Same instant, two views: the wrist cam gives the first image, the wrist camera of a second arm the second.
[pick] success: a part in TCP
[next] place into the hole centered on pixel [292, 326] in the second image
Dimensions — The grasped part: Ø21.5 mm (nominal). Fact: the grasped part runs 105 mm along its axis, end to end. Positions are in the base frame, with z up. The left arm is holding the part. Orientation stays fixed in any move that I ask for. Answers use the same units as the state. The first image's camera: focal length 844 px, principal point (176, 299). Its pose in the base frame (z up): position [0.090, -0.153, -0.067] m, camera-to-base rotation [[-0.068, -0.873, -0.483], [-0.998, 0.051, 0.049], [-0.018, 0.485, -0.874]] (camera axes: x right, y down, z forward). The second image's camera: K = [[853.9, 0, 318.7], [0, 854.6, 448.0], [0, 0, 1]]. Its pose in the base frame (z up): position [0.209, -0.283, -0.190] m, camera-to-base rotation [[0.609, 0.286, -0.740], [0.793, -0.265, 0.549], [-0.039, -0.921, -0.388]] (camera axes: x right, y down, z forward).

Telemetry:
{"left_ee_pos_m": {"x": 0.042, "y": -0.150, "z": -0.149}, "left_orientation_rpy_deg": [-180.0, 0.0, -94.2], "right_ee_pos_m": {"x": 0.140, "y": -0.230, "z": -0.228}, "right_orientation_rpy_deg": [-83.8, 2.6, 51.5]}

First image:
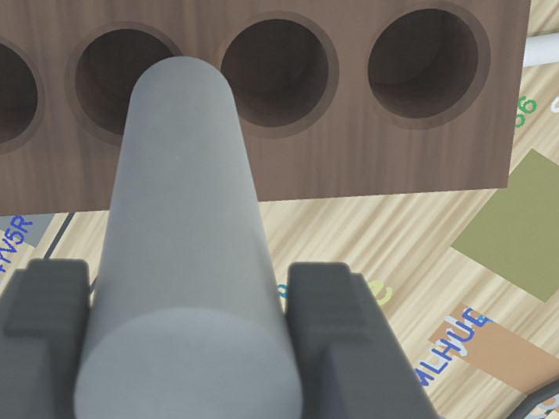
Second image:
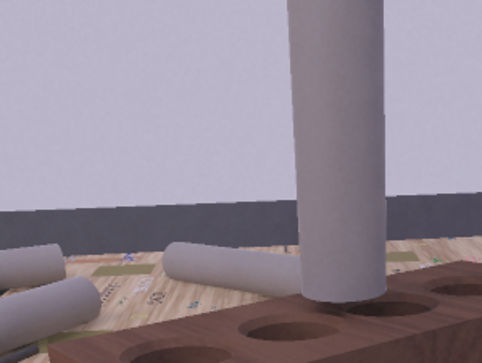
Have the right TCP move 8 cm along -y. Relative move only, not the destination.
{"x": 0.000, "y": -0.080, "z": 0.000}
